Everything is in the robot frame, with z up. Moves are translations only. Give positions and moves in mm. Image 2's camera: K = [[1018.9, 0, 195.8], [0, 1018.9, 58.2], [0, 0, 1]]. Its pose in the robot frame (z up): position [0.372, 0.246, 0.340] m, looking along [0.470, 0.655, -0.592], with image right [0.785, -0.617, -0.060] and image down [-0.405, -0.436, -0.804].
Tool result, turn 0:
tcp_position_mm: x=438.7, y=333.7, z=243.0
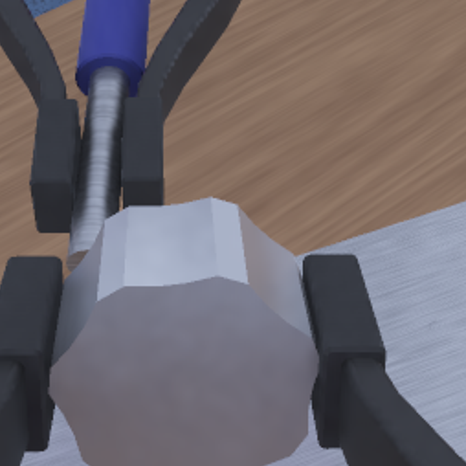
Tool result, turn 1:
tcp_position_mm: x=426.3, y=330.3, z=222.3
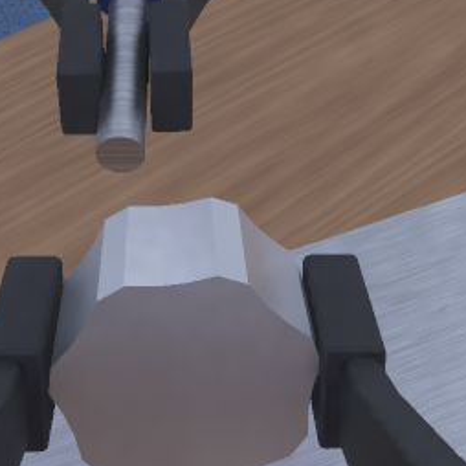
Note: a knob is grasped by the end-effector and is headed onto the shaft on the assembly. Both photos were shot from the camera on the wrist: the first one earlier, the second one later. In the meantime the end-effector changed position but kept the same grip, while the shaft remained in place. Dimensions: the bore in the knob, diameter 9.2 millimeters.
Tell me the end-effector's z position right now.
222.3 mm
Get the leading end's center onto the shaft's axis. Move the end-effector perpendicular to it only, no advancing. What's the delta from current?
x=-9.1, y=7.1, z=-4.7
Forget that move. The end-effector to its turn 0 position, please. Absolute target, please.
x=438.7, y=333.7, z=243.0
